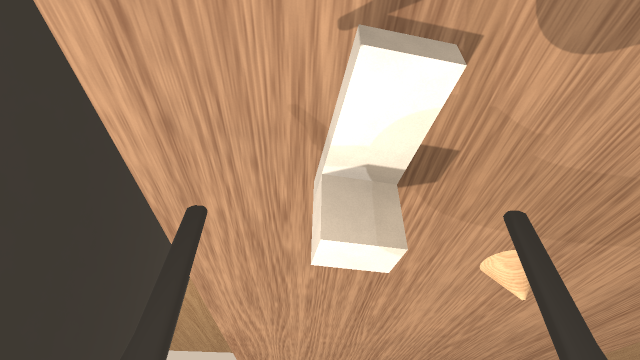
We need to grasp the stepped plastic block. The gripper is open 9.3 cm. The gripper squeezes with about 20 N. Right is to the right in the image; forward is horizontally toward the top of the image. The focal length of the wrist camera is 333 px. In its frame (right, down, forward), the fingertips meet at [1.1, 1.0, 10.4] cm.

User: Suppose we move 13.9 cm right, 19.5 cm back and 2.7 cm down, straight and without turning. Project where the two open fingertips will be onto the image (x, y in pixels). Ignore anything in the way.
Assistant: [448, 324] and [564, 326]

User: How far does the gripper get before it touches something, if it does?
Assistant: All the way

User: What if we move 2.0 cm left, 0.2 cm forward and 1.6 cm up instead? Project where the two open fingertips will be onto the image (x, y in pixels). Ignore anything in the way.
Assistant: [120, 251] and [456, 257]

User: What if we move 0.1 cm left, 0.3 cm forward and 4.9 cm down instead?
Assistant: [232, 104] and [464, 107]
